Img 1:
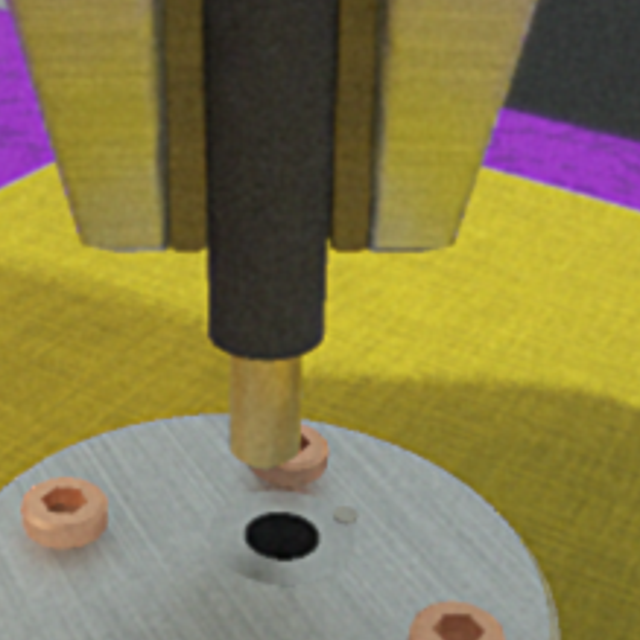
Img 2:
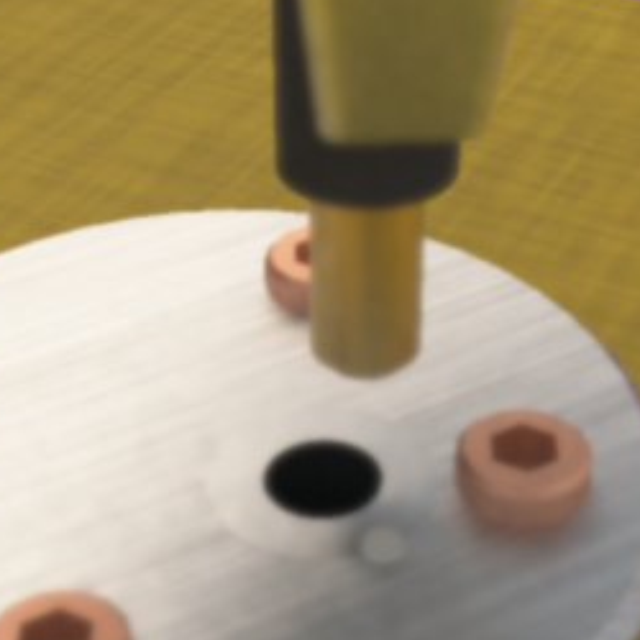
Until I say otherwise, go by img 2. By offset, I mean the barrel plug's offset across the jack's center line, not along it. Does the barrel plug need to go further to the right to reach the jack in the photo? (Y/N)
N

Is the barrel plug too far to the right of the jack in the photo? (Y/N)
Y

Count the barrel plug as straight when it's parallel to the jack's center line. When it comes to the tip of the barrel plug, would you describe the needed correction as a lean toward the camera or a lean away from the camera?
Away

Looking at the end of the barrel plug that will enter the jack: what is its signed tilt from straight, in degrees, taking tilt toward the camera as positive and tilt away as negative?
3°

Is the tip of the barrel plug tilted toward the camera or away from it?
toward

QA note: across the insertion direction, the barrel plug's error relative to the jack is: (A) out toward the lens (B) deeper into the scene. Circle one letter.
B
